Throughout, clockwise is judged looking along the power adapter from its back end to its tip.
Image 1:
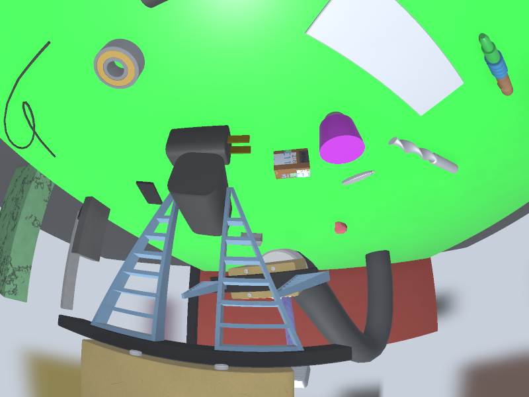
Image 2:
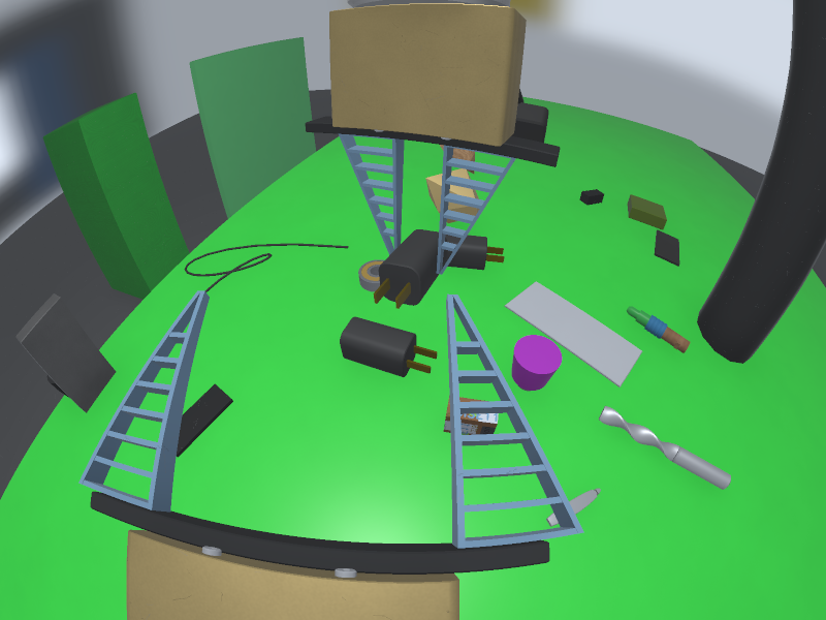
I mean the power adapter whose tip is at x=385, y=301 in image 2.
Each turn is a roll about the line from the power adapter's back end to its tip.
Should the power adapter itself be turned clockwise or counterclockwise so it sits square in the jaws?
Counterclockwise
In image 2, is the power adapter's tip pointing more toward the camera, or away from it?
Toward
